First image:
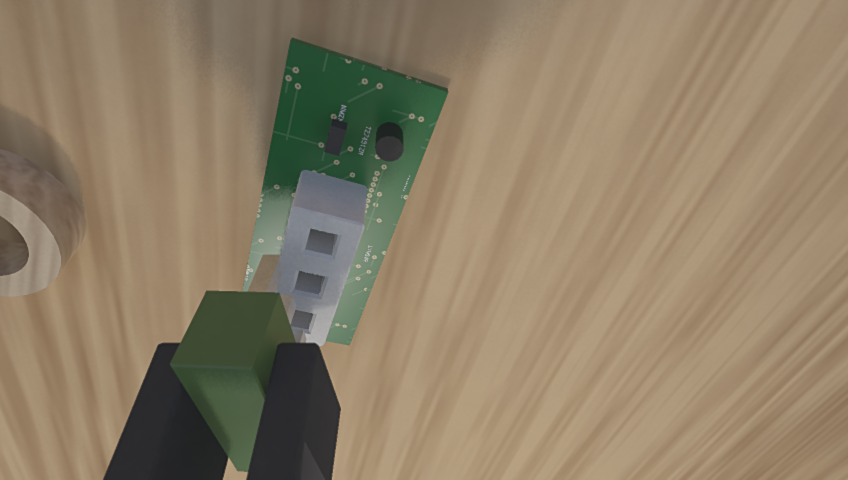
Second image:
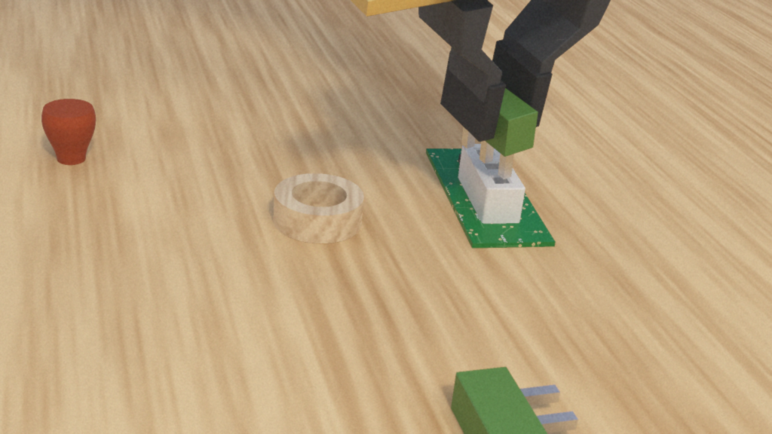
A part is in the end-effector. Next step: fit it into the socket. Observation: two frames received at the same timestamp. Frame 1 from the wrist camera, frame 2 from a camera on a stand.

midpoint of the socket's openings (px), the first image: [309, 285]
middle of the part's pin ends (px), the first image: [286, 300]
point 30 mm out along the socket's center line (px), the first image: [287, 401]
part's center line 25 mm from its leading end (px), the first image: [250, 404]
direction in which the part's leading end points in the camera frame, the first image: [0.06, -0.68, 0.73]
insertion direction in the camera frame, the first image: [-0.05, -0.61, 0.79]
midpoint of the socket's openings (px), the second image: [492, 165]
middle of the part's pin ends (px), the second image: [485, 160]
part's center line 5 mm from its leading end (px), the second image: [487, 149]
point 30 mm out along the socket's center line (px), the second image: [503, 92]
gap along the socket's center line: 3 mm
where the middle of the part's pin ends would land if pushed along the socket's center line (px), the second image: [484, 168]
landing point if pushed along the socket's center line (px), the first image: [289, 289]

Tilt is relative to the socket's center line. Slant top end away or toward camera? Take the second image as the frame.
away

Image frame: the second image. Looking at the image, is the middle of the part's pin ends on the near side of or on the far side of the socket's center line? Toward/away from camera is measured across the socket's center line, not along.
near side

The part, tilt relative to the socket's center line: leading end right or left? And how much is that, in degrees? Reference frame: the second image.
right, 2°

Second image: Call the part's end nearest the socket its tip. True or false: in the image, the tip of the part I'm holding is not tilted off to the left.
True

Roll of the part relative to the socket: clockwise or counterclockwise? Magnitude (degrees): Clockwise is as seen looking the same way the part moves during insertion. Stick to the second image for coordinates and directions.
counterclockwise, 21°

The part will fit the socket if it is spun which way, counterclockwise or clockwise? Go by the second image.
clockwise
